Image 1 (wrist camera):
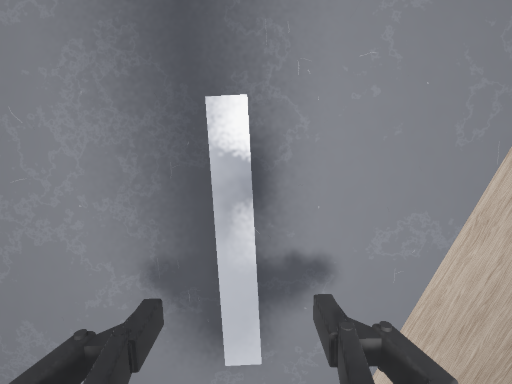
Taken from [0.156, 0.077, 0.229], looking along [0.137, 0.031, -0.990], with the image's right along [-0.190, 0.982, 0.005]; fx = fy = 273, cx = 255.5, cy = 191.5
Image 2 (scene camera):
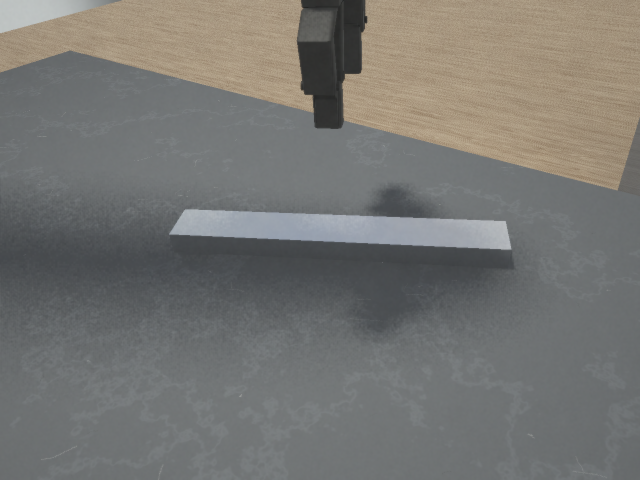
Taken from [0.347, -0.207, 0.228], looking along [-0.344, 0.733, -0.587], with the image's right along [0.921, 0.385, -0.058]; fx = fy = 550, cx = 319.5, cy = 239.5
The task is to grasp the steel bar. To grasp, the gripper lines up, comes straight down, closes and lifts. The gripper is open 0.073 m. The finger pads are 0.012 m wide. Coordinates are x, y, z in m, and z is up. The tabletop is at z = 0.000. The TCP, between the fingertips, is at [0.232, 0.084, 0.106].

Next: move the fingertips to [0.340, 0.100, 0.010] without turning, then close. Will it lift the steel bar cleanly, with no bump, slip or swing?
No.

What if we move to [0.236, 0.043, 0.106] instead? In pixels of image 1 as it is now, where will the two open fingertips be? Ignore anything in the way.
[78, 305] and [228, 301]

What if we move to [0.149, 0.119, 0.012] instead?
[262, 156] and [354, 154]
